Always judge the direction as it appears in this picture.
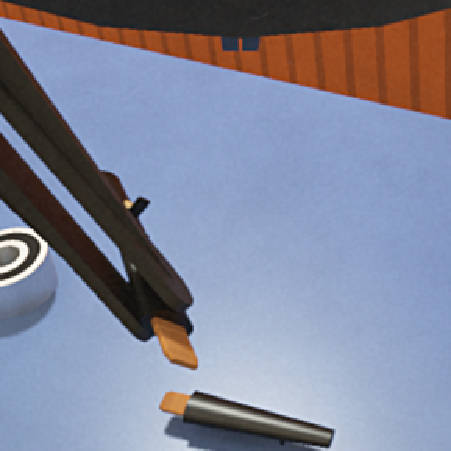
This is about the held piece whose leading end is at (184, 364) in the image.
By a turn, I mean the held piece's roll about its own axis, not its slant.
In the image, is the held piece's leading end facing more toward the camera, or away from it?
toward

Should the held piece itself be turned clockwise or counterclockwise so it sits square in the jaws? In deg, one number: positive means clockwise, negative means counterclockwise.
13

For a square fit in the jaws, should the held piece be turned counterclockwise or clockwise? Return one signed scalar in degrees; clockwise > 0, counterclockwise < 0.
13
